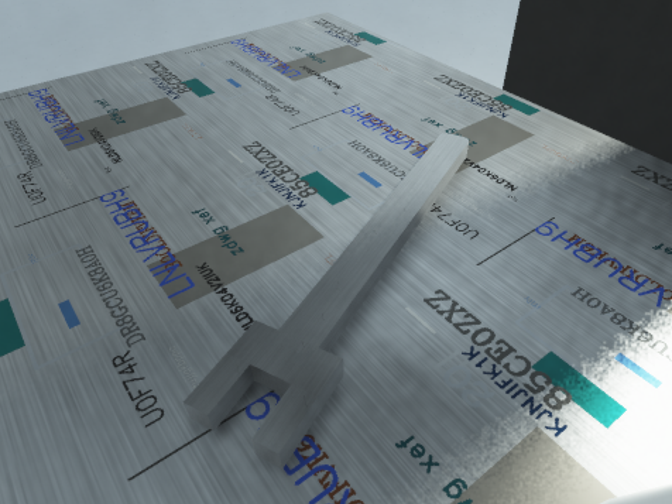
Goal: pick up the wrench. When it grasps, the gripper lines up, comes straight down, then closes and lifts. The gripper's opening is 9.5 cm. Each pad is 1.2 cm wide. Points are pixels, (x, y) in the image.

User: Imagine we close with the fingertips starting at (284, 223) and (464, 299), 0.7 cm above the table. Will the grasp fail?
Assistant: No.
